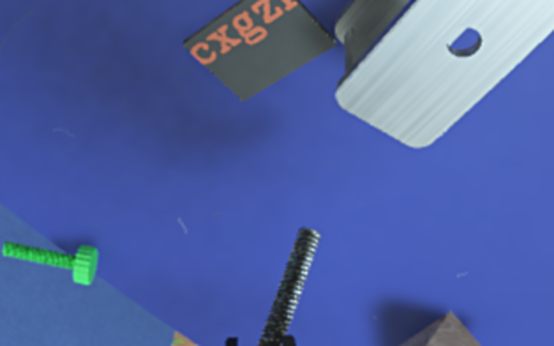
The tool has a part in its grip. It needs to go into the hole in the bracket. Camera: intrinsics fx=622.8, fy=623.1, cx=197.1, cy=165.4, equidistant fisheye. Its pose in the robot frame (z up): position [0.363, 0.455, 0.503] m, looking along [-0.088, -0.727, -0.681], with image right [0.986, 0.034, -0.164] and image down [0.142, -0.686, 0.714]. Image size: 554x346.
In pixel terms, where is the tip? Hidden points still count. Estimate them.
(309, 232)
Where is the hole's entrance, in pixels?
(464, 42)
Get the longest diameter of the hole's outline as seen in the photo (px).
36 px
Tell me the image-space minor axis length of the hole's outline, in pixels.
30 px
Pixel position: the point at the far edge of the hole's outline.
(464, 57)
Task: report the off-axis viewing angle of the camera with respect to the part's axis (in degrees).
70°
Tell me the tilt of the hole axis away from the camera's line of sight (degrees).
36°
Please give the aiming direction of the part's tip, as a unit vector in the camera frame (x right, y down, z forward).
[0.37, -0.85, 0.38]
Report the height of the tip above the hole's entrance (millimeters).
9 mm
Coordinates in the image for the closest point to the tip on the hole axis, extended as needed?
(471, 68)
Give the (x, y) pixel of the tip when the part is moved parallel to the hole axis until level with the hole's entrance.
(311, 205)
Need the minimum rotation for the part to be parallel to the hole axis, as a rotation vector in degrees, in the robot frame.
[-19, 12, 0]
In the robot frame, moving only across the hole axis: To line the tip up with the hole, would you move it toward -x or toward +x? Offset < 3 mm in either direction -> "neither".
+x
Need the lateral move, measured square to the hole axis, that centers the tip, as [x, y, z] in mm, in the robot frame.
[22.4, 55.0, 0.0]
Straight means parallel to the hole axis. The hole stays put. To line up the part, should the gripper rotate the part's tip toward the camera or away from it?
Rotate the tip 15° away from the camera.
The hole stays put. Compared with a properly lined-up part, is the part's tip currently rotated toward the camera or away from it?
The tip is rotated 15° toward the camera.
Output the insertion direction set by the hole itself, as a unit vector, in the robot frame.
[0.00, 0.00, -1.00]
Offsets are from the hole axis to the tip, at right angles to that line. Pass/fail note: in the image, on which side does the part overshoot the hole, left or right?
Left
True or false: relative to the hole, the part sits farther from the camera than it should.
True
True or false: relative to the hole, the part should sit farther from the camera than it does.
False
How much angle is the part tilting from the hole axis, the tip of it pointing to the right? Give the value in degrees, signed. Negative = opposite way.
17
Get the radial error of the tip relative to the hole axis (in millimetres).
59 mm
